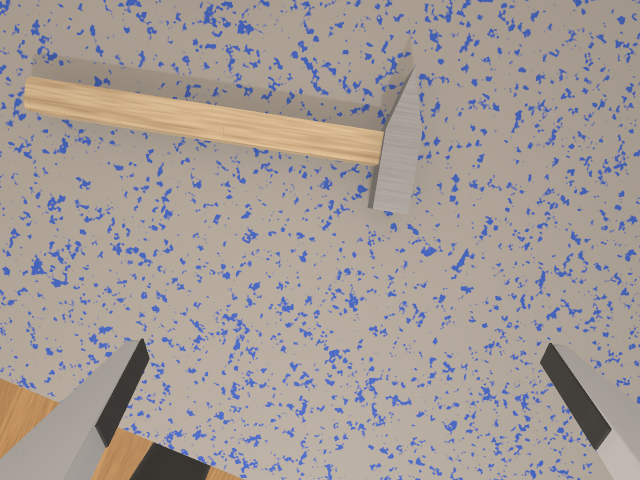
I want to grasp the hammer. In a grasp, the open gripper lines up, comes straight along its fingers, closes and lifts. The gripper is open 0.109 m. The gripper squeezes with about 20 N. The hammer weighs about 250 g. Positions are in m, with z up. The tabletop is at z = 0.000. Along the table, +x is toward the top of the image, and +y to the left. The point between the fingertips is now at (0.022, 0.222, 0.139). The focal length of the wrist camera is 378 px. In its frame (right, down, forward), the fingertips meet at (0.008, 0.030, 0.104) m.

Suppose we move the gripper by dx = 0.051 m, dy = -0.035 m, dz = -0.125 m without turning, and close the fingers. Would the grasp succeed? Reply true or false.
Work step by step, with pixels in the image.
Open fingertips: (295, 178) and (480, 181)
Their height above the table: 0.014 m
Way in: clear.
The fingers overlap it by 0.009 m from their tips.
Width at the pads: 0.021 m
Once gripped, the pads press on it about 5° from head-on.
Weight: about 250 g
Center of mass: (369, 152)
The pads can hold that.
Answer: true

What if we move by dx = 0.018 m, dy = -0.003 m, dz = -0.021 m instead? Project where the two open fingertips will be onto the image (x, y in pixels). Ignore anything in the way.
(180, 267) and (516, 272)

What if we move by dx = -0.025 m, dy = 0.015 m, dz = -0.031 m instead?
(147, 379) and (447, 382)

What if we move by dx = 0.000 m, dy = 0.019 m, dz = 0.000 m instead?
(76, 349) and (476, 353)

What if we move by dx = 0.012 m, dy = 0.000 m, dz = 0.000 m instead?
(144, 305) and (547, 310)

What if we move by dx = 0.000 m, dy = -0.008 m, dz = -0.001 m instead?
(176, 346) and (568, 350)

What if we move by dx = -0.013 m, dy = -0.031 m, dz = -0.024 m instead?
(272, 354) and (588, 357)

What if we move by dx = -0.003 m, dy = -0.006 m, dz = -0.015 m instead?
(186, 338) and (533, 342)
